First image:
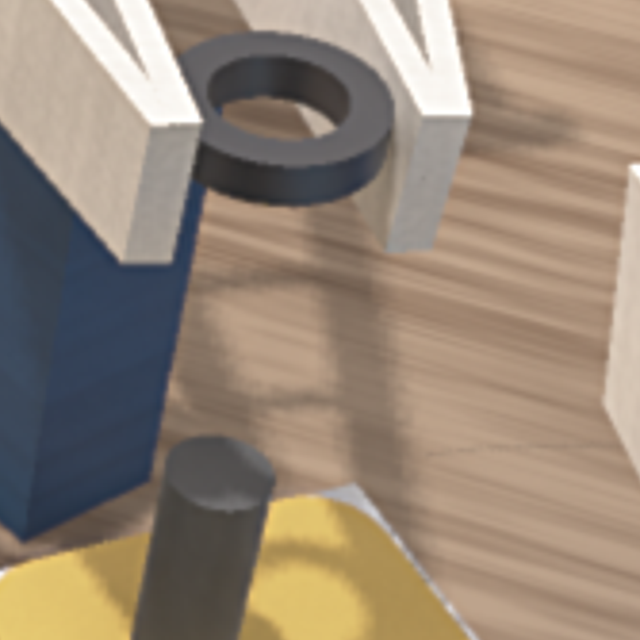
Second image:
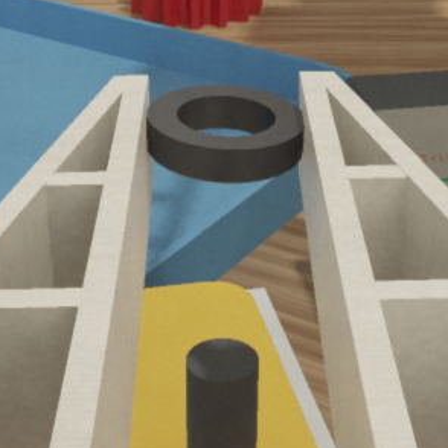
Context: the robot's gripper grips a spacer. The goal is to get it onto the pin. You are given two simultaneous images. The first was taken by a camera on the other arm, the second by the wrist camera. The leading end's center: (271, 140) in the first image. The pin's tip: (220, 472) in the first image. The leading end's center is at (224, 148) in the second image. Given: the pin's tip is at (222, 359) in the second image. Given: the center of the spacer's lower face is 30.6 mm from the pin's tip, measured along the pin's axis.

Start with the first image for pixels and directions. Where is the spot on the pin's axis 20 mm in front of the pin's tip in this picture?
(261, 279)
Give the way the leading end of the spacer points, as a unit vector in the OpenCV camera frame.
[-0.03, 0.75, 0.66]
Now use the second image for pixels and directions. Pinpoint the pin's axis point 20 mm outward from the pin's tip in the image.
(223, 217)
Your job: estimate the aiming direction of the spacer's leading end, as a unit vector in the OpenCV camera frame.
[-0.06, 0.90, 0.43]
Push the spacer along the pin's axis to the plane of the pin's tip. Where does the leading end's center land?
(222, 376)
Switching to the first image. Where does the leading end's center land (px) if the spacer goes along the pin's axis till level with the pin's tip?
(208, 443)
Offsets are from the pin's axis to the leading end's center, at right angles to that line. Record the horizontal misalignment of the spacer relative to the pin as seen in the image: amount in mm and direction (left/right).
1.4 mm left
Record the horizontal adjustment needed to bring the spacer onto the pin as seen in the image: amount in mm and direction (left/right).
1.4 mm right
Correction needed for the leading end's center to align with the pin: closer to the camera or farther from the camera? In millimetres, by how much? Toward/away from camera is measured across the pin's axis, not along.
closer, 3.2 mm
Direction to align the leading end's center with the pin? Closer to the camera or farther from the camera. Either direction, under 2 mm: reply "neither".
closer
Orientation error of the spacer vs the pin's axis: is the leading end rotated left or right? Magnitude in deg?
right, 2°
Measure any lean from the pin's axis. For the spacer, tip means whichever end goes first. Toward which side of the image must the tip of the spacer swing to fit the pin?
Left
